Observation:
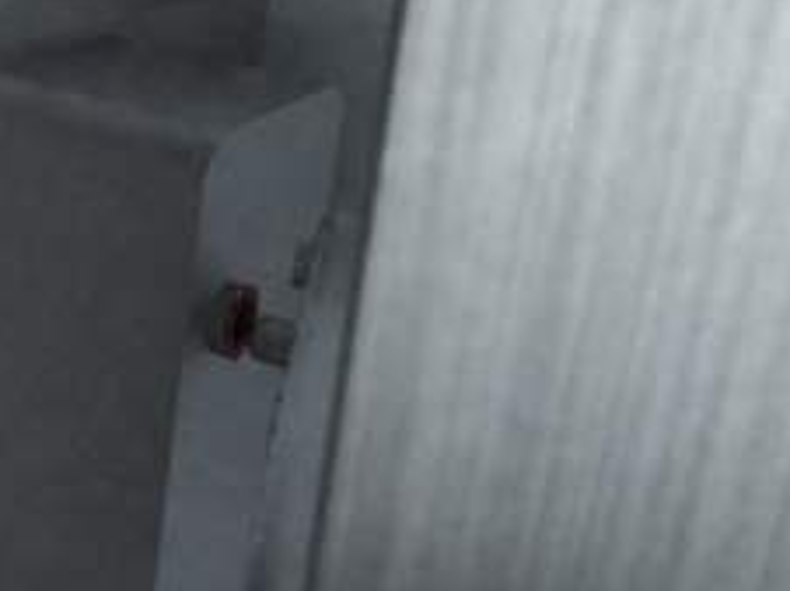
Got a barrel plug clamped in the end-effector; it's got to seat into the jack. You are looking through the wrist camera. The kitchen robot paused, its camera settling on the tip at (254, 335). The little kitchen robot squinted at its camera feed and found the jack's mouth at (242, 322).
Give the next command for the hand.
Move the barrel plug 1.0 mm up in the image and 2.1 mm closer to the camera. Then guide it straight in.
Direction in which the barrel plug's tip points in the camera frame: [-0.93, -0.27, 0.24]
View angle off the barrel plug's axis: 71°
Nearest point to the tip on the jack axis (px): (250, 325)
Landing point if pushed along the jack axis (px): (245, 332)
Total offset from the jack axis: 2.3 mm
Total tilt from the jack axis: 1°
